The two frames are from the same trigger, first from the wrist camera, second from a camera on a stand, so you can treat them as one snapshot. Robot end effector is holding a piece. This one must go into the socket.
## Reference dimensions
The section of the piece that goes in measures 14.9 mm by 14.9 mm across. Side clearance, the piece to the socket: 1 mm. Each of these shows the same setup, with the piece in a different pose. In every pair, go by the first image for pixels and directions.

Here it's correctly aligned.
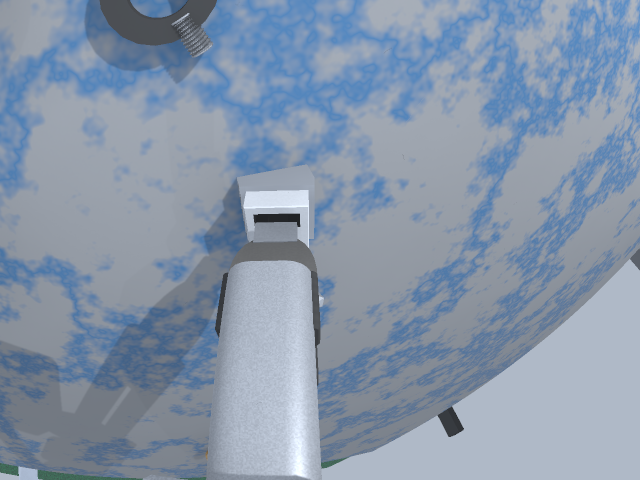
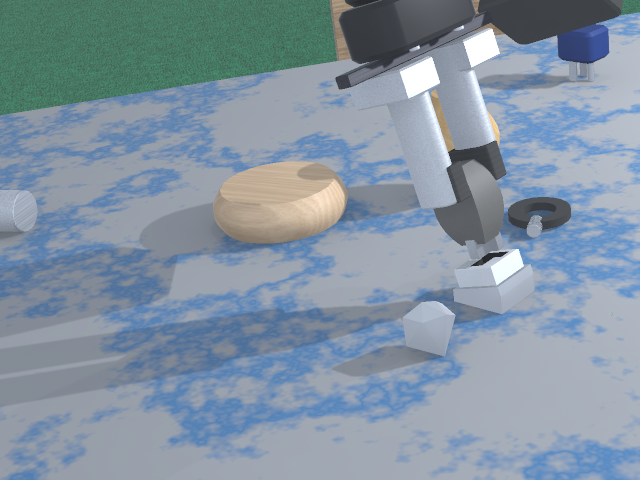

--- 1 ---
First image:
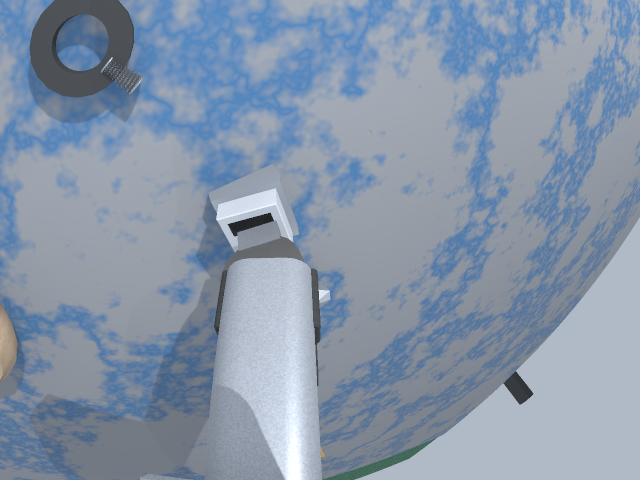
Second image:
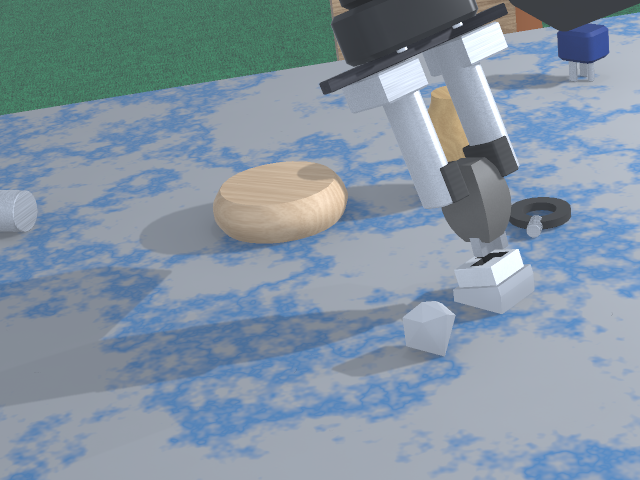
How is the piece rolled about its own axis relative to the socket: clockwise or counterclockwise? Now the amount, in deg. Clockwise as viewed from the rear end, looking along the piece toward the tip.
1° clockwise
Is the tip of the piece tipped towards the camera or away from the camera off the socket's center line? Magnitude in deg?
2° away
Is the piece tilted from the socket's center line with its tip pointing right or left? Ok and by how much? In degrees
5° left
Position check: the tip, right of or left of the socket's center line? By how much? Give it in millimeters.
2.4 mm right
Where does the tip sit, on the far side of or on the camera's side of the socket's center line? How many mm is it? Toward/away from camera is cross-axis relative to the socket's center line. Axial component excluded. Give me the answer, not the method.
0.9 mm to the camera's side

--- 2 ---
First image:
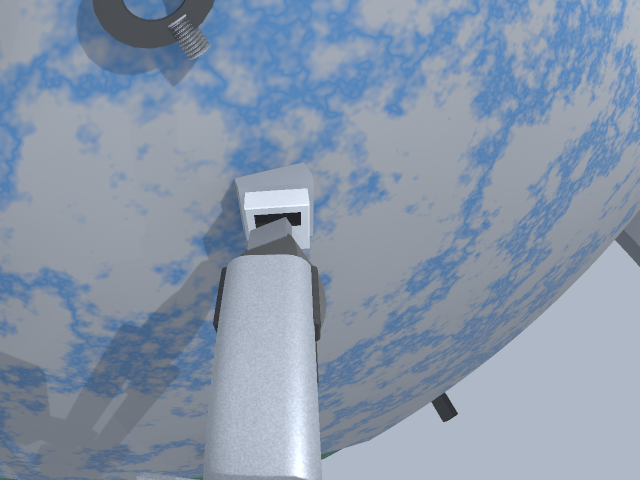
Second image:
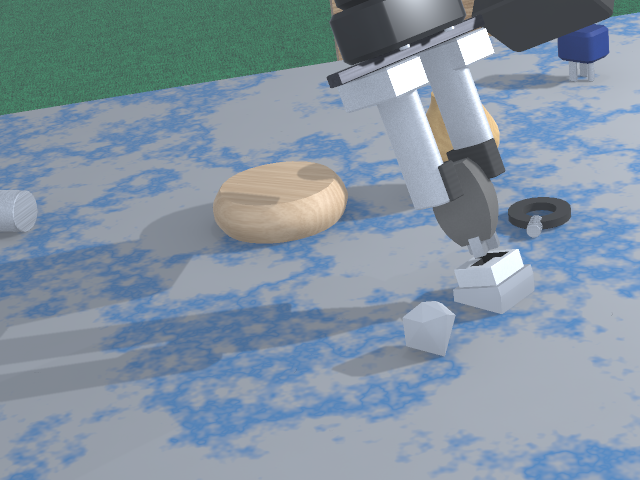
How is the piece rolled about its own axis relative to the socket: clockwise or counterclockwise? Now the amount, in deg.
25° counterclockwise
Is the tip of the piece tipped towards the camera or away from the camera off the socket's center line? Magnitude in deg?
1° away
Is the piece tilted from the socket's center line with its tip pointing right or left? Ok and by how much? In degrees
4° right
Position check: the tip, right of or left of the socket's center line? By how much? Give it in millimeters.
0.6 mm left
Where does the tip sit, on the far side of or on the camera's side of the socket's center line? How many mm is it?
0.2 mm to the camera's side

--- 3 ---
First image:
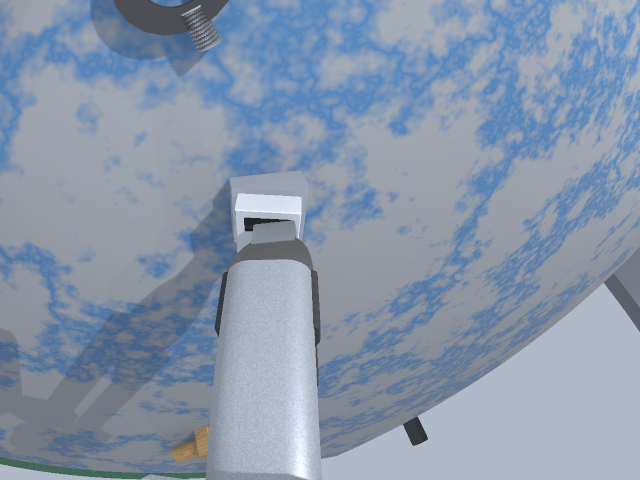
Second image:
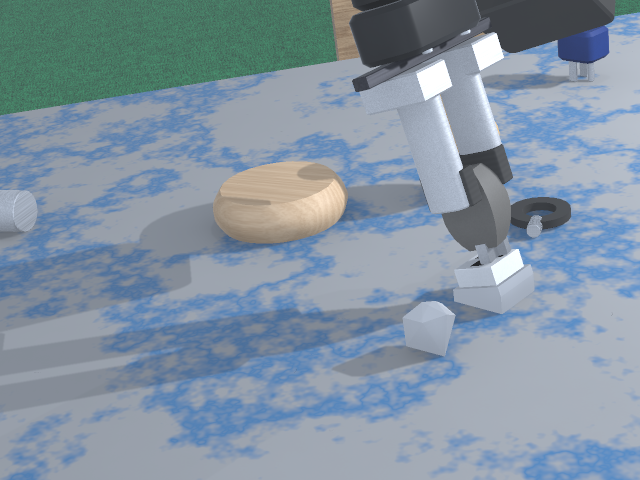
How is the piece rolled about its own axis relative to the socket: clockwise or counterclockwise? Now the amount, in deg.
12° counterclockwise
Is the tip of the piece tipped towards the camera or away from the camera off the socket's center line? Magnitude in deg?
0°
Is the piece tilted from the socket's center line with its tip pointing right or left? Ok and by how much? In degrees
0°
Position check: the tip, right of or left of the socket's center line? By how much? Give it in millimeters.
3.8 mm right
